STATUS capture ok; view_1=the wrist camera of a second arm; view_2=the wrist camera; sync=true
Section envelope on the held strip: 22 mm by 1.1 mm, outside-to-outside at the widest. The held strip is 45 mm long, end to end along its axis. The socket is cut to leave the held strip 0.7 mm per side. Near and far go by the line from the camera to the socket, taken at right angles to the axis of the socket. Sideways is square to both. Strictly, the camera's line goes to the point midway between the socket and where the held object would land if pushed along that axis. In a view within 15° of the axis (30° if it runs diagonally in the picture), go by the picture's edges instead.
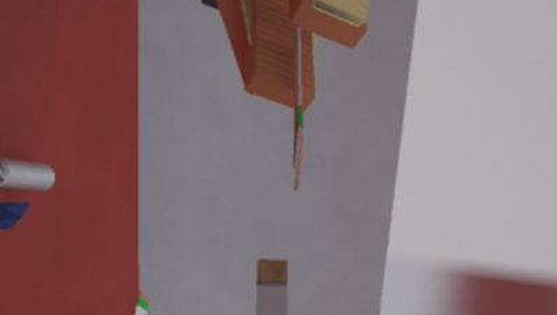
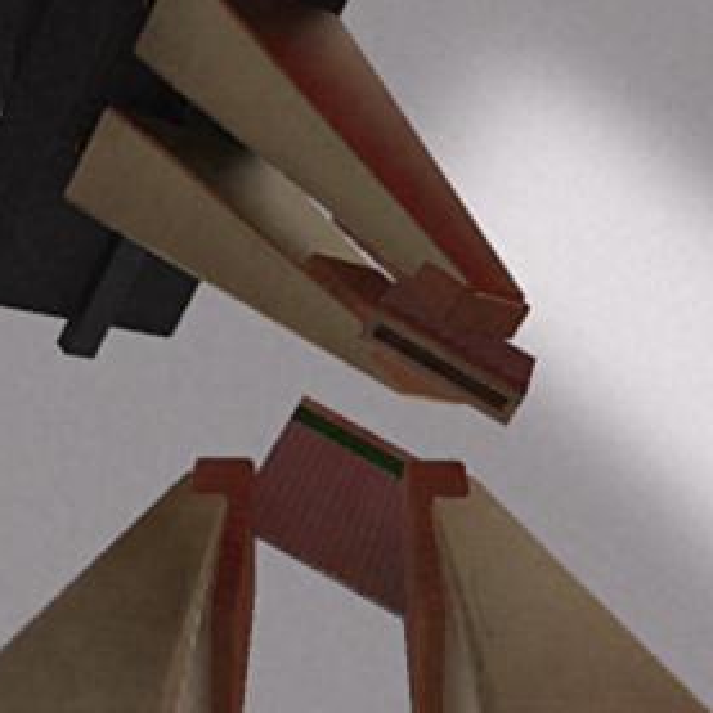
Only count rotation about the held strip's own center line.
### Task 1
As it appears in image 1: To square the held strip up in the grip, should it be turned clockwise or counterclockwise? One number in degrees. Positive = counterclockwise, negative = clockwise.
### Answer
-27

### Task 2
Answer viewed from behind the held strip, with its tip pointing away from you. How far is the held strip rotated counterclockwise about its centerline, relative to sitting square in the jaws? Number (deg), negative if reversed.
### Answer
-27

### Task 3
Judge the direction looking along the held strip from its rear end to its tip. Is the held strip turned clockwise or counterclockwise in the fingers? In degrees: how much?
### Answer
Clockwise, 27 deg

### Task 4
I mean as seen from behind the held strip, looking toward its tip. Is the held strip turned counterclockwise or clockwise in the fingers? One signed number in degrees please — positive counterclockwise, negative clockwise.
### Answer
-27
